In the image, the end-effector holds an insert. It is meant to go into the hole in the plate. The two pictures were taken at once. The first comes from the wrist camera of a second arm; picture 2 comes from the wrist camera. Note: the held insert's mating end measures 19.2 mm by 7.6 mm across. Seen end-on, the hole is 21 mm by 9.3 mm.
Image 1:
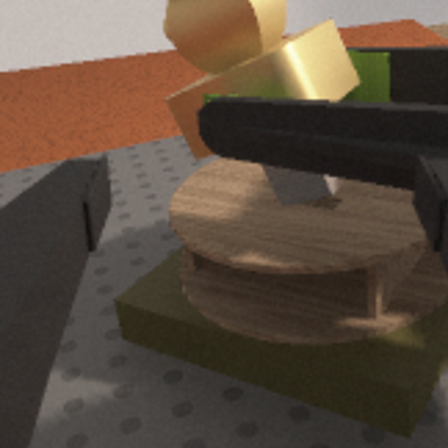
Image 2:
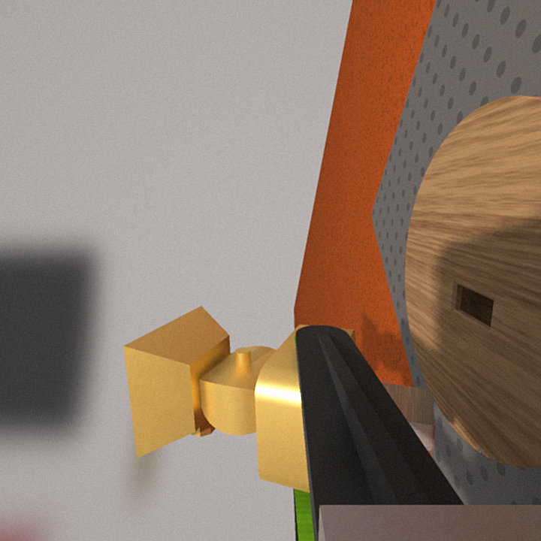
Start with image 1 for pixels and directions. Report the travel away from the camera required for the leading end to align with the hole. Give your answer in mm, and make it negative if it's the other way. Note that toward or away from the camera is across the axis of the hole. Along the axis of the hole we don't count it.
+33.7
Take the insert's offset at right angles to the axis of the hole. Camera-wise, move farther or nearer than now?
Farther
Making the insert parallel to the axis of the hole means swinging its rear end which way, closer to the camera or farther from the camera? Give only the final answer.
closer
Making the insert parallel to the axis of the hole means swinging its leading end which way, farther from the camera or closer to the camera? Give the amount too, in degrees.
9° farther
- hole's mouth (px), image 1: [310, 198]
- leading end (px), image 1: [312, 196]
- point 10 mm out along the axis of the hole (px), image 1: [308, 172]
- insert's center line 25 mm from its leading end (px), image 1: [277, 122]
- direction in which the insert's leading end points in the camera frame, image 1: [0.44, 0.88, 0.17]
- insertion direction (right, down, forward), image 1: [0.12, 0.92, 0.37]
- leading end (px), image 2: [432, 418]
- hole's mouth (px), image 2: [469, 305]
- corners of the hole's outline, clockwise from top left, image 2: [454, 283], [491, 300], [487, 331], [452, 309]
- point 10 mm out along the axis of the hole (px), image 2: [439, 305]
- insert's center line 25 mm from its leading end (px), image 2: [346, 403]
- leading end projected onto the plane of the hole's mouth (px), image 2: [491, 418]
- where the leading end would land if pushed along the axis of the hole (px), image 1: [316, 245]
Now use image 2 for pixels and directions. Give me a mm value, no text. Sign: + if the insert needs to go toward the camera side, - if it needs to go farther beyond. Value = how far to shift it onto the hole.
-3.0
